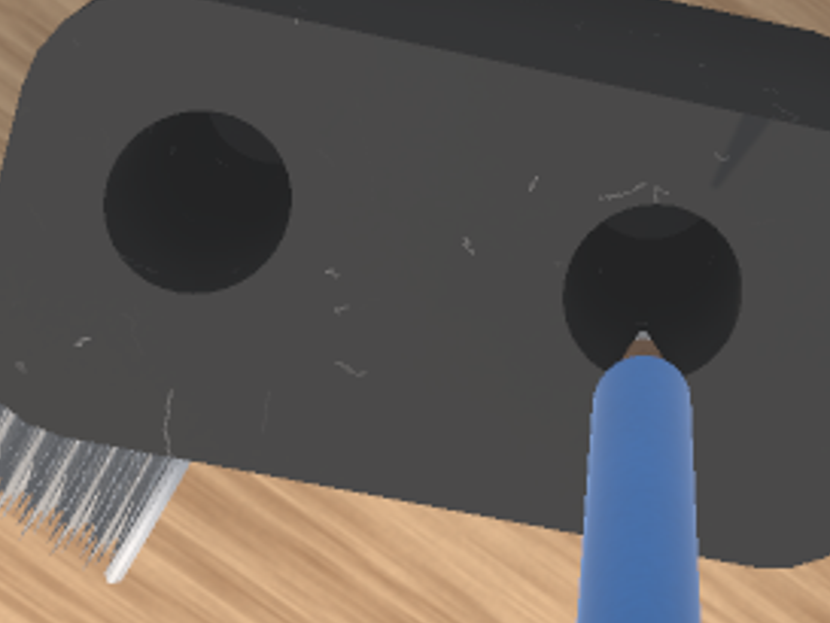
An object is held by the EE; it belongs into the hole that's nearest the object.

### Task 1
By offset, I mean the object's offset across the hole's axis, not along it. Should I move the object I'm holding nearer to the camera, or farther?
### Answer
I should move it nearer.

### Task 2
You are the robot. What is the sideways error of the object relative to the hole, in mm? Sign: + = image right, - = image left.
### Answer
-0.8 mm

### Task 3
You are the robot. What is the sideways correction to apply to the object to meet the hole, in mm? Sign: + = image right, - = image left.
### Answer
+0.8 mm

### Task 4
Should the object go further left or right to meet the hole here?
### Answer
right
